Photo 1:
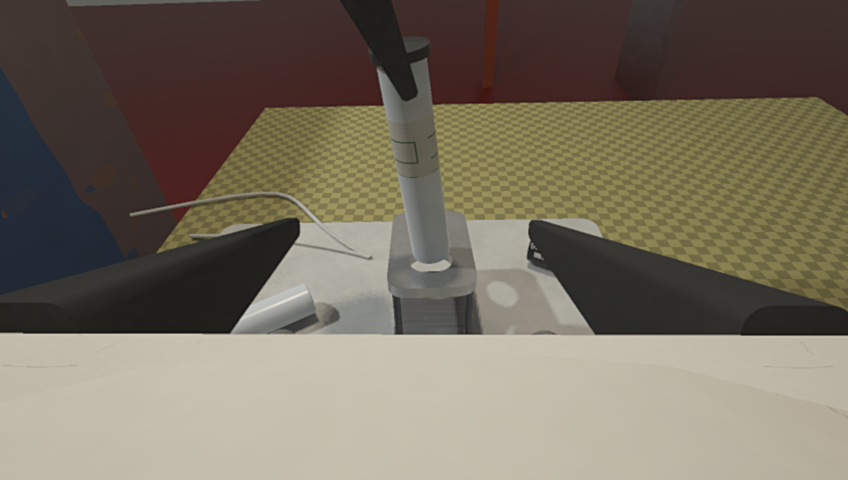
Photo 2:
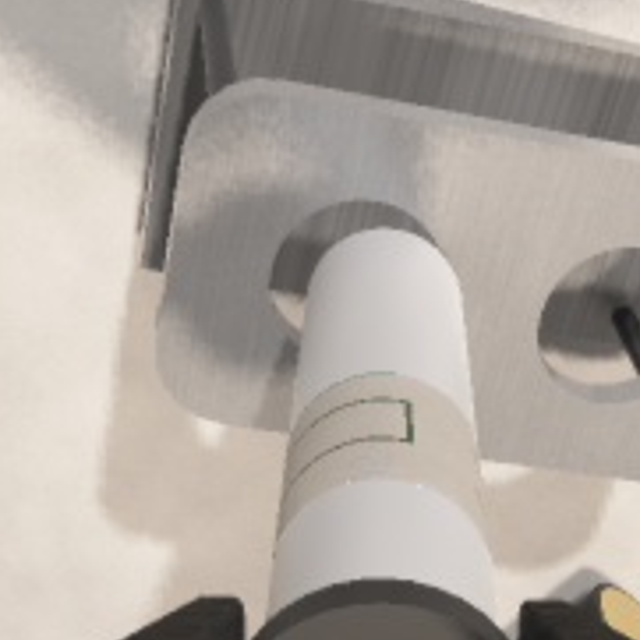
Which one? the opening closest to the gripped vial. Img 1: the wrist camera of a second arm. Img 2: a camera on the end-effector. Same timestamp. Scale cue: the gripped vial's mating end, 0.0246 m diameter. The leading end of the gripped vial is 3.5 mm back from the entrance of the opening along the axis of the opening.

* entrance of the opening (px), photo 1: [430, 260]
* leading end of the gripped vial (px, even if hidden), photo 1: [431, 252]
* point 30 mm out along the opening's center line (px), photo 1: [429, 219]
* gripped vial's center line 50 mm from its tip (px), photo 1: [421, 187]
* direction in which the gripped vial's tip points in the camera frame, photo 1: [0.13, 0.78, 0.62]
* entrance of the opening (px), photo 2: [358, 285]
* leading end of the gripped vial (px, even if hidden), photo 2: [383, 303]
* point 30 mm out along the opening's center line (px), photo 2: [379, 372]
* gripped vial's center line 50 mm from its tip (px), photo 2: [383, 422]
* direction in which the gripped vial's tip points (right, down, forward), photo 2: [-0.01, -0.51, 0.86]
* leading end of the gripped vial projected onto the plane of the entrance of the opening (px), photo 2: [381, 294]
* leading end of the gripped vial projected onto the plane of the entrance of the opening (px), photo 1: [431, 256]

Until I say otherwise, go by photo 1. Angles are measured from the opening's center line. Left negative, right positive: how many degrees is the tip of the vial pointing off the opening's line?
5°

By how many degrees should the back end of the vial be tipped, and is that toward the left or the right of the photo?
5°, toward the right.

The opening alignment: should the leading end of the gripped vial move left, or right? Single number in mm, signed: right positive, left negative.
-0.8

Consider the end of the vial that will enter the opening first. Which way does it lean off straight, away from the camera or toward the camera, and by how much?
Away from the camera, 8°

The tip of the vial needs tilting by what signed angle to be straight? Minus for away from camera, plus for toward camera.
+8°

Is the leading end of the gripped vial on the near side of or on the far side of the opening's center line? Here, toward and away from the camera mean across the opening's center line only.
far side

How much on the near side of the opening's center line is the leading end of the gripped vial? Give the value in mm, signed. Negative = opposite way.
-4.0

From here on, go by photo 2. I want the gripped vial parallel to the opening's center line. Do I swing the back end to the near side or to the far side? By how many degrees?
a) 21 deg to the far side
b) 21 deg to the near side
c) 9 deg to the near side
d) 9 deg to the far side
d
